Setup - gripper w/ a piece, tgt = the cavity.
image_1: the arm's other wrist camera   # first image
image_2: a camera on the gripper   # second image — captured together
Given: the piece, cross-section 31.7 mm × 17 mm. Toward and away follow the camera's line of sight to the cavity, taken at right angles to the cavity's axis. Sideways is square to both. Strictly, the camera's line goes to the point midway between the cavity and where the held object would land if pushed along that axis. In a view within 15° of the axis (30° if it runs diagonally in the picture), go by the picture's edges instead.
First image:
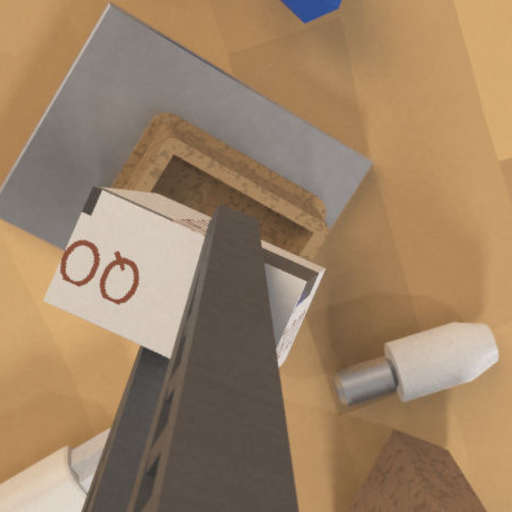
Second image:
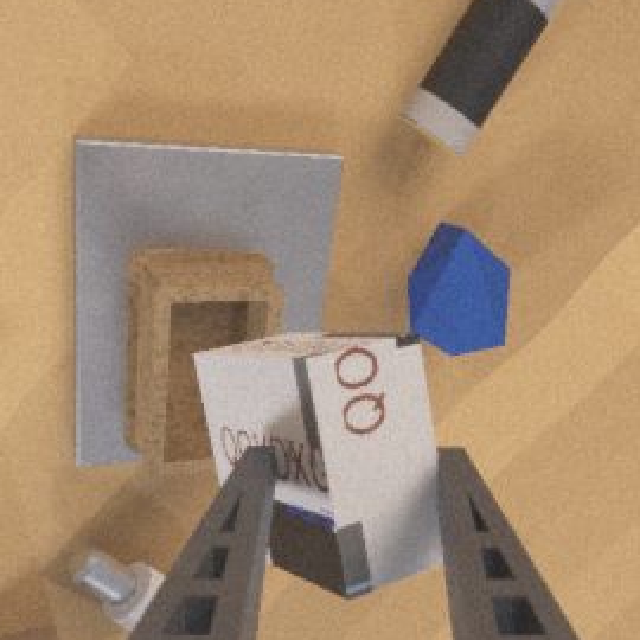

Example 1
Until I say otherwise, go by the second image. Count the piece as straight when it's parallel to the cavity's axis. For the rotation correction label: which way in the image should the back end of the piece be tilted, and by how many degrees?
Left, 17.9°

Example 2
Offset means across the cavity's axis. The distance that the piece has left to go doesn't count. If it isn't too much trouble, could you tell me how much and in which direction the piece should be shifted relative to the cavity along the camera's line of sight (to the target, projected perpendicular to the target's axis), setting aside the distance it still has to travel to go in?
3.3 mm away from the camera

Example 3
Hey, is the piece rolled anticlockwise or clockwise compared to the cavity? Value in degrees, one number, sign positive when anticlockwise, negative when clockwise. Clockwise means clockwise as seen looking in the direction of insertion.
+8.0

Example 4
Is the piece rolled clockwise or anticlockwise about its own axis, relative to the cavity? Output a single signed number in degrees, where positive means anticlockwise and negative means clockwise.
+8.0

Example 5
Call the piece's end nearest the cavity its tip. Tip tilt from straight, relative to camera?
16.5° away from the camera.
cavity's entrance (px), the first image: (222, 232)
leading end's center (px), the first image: (221, 276)
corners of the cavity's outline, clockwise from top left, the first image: (173, 154), (314, 232), (267, 305), (125, 232)
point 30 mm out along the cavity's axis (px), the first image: (242, 287)
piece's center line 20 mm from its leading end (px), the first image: (198, 283)
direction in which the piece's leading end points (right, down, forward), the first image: [0.06, 0.01, 1.00]
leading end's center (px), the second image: (261, 439)
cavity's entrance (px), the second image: (215, 383)
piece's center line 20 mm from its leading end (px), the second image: (320, 452)
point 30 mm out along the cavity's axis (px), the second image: (266, 465)
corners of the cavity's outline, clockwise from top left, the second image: (171, 301), (269, 300), (253, 455), (163, 462)
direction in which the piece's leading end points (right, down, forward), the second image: [-0.54, -0.10, 0.84]
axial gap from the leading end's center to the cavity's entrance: 0.0278 m
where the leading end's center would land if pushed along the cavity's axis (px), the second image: (213, 366)
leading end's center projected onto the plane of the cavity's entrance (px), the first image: (204, 226)

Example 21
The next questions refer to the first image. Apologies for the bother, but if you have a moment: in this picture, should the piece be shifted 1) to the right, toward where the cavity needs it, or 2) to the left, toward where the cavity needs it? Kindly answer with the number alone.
1

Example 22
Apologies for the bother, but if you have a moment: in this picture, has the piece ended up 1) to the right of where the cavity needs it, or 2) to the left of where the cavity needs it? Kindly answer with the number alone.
2
